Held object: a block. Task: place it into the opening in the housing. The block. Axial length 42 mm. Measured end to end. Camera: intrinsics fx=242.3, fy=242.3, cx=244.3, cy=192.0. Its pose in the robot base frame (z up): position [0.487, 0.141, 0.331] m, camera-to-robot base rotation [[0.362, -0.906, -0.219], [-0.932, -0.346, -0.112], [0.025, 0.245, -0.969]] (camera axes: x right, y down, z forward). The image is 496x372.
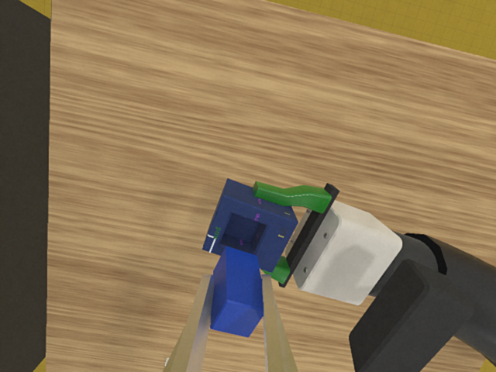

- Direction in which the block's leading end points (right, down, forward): [-0.08, -0.42, 0.90]

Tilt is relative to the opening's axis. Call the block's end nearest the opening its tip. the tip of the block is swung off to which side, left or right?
left
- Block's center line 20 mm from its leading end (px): (236, 286)
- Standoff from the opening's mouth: 1.77 cm

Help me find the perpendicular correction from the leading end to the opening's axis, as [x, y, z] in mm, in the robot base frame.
[10.9, -1.0, 1.2]

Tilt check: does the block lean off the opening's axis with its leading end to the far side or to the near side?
Near side

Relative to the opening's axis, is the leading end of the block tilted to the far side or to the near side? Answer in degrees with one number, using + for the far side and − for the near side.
-4.8

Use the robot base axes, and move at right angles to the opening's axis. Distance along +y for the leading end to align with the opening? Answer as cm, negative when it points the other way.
-0.10

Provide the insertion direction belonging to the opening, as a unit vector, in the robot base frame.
[0.11, 0.00, -0.99]
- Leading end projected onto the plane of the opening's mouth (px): (236, 247)
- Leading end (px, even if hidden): (234, 262)

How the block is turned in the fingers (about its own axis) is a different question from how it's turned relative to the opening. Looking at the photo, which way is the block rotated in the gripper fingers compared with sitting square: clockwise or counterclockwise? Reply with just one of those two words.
clockwise

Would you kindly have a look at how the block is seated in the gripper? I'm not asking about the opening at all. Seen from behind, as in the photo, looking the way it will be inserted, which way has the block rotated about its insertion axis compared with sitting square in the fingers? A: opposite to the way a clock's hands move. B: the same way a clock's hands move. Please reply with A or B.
B
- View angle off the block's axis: 41.2°

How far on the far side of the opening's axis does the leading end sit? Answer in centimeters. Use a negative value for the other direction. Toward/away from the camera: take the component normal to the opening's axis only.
1.02

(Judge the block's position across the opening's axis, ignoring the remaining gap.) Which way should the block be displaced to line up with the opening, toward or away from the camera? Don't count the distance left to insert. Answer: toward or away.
toward

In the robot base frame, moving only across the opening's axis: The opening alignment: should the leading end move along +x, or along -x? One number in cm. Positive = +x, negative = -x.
1.09
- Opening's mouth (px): (242, 235)

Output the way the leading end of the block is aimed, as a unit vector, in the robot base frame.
[0.16, 0.12, -0.98]

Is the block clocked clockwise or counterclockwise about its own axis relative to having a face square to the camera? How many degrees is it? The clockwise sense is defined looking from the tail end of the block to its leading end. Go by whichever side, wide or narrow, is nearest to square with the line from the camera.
Clockwise, 26.4°
